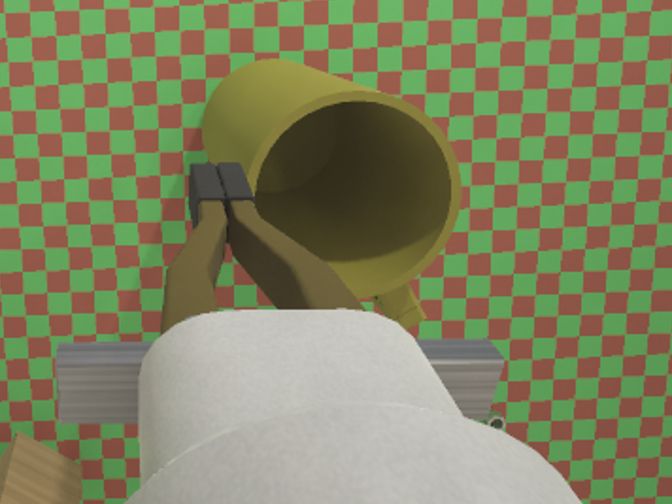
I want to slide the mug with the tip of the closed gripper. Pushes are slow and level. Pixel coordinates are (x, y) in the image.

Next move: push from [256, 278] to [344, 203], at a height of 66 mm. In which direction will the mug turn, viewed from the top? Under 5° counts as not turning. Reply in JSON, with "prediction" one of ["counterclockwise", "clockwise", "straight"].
{"prediction": "counterclockwise"}
